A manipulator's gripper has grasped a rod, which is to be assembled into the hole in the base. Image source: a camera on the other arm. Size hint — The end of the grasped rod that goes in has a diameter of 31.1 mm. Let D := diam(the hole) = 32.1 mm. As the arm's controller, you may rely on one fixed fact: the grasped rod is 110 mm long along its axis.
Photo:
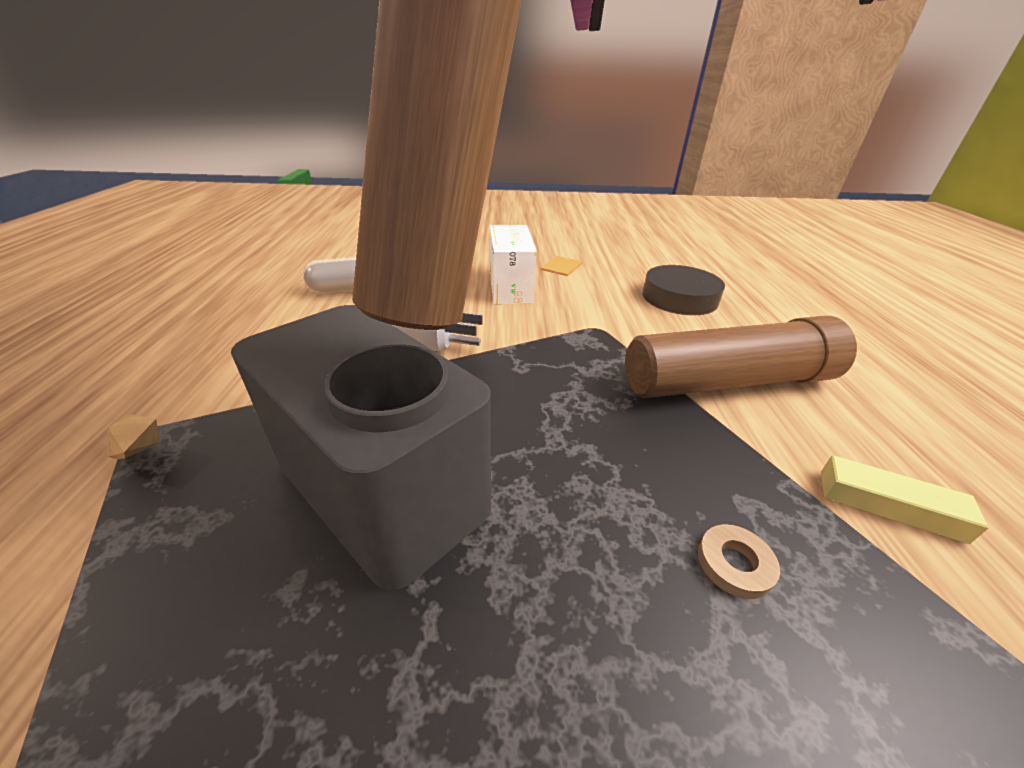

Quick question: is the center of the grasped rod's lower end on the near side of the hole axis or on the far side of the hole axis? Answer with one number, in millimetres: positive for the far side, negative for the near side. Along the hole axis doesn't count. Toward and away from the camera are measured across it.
8.8
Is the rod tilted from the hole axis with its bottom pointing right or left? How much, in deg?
left, 15°
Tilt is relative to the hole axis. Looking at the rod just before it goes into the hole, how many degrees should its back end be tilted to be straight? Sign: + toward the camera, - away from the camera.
+12°
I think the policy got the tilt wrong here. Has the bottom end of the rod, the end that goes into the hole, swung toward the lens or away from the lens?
toward
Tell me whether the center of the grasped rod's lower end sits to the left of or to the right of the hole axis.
right
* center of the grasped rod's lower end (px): (408, 314)
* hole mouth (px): (387, 375)
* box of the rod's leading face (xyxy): [359, 301, 454, 330]
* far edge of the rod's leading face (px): (402, 302)
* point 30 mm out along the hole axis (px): (370, 278)
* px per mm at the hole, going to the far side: 2.0
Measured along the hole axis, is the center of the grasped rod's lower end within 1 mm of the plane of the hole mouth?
no
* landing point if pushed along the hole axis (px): (413, 355)
